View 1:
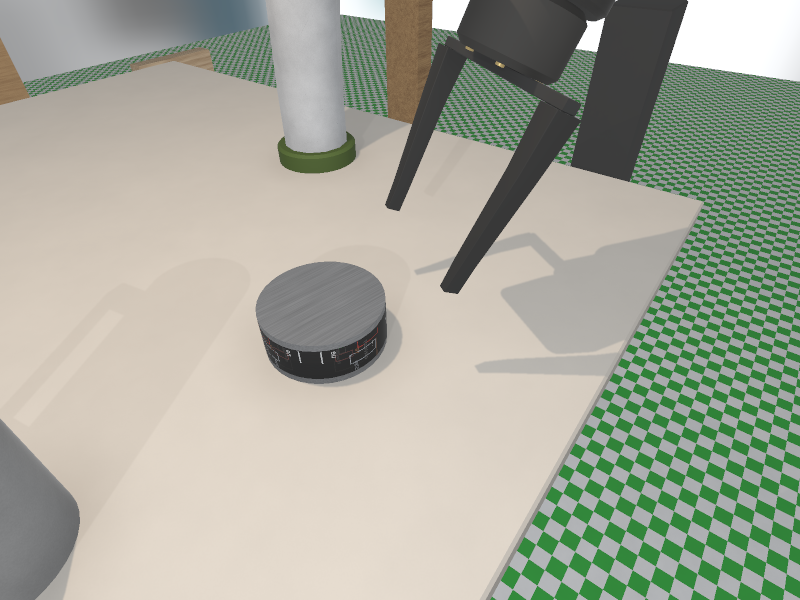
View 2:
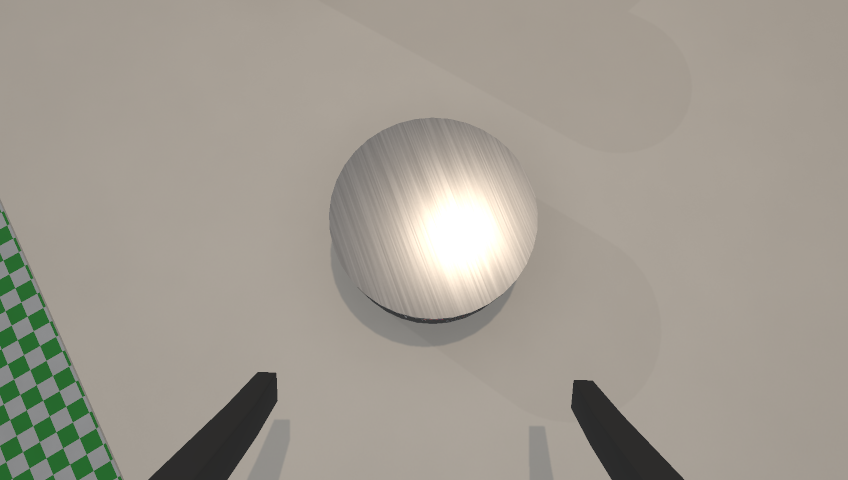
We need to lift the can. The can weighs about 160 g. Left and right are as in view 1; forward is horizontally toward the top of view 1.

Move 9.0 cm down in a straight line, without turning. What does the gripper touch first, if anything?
The table
